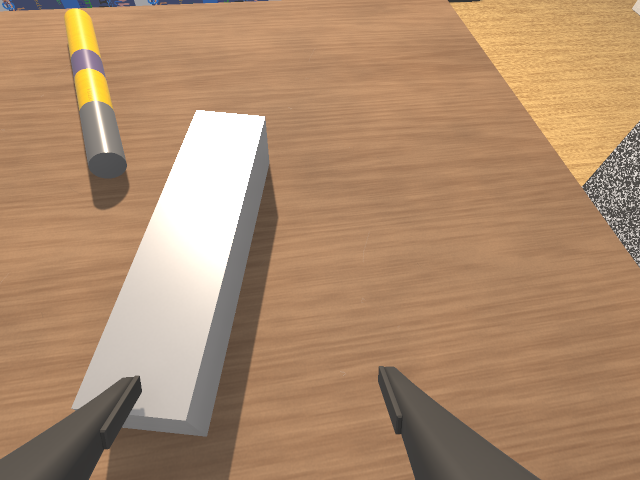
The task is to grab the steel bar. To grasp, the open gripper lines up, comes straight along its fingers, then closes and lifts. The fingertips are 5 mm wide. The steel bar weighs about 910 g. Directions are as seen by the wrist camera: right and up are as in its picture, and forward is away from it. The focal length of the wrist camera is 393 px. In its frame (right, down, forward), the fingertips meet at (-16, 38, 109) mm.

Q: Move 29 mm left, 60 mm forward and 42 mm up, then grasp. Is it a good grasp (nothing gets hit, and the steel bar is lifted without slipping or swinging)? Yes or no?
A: Yes
